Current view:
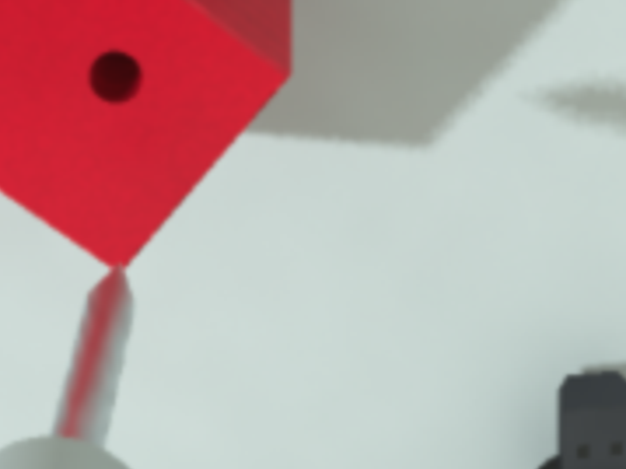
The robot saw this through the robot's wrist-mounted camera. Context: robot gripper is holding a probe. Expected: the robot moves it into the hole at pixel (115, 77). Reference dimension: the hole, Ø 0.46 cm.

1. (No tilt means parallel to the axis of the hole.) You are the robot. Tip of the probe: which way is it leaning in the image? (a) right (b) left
a
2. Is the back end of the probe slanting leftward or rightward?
It slants leftward.
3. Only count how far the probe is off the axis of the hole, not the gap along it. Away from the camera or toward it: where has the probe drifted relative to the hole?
Away from it
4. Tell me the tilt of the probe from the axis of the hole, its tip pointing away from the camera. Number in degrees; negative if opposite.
-1
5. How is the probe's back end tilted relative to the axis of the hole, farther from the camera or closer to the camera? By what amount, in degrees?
farther, 1 degree
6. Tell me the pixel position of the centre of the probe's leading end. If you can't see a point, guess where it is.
(119, 266)
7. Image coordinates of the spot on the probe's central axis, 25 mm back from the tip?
(77, 440)
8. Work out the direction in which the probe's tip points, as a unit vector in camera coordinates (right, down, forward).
[0.15, -0.64, 0.75]
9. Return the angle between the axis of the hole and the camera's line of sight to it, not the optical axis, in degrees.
23 degrees
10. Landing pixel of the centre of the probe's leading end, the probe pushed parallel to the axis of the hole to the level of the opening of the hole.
(127, 214)
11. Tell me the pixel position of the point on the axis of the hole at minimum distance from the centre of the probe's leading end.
(106, 126)
